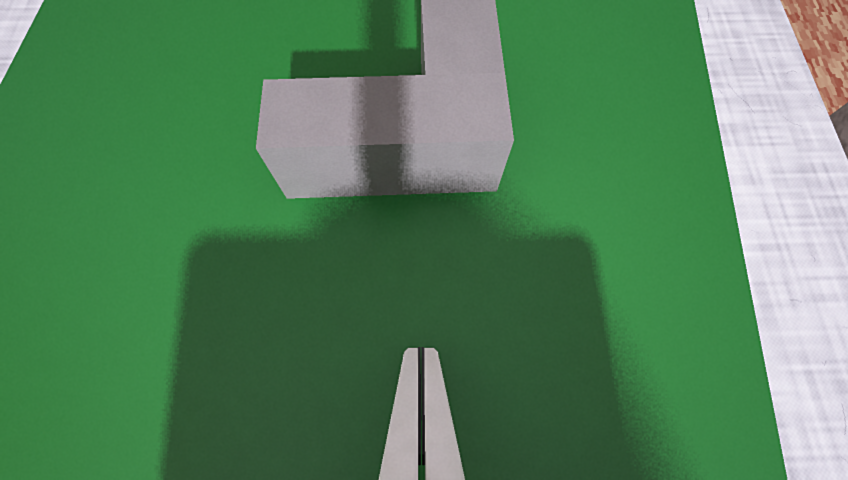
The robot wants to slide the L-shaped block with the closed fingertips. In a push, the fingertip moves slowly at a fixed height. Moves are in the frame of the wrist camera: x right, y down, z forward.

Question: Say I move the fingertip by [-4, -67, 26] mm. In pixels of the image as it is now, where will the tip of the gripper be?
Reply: [410, 150]

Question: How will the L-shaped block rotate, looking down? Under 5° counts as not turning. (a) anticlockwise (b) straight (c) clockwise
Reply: b

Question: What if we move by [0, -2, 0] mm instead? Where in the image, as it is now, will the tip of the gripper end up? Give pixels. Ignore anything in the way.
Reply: [420, 345]

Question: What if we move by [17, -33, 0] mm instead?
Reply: [475, 242]

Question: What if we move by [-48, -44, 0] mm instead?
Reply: [262, 206]
